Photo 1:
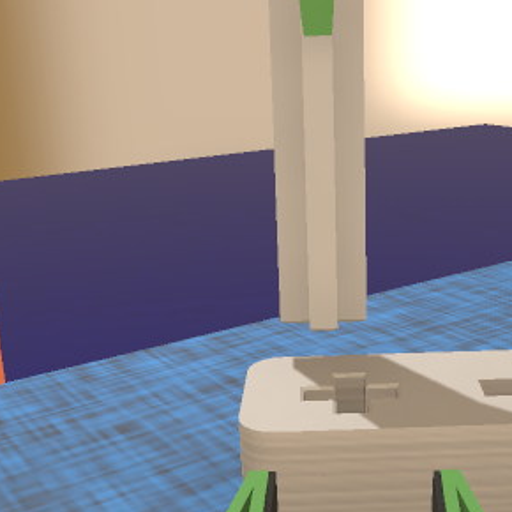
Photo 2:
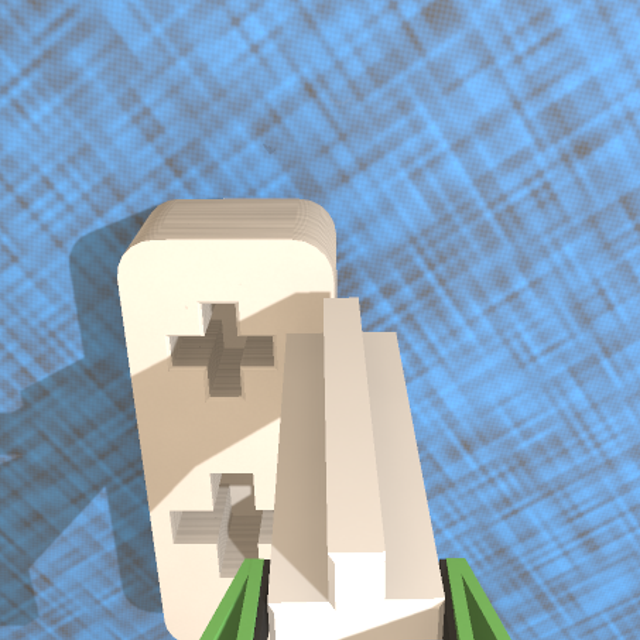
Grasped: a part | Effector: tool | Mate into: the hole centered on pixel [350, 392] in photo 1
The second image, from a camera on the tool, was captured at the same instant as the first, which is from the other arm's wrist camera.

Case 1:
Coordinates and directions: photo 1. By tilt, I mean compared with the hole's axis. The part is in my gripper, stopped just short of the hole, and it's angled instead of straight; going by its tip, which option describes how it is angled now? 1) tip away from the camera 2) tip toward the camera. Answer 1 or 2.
2
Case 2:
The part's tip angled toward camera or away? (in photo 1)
toward
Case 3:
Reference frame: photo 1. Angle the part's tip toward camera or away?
away
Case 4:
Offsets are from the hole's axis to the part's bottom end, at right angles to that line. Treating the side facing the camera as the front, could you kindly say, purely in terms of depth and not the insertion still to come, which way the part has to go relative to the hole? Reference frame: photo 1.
Toward the front
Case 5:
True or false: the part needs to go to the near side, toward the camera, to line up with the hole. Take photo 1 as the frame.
True
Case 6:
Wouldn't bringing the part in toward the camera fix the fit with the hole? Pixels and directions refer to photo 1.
Yes
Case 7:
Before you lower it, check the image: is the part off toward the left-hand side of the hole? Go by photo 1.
Yes
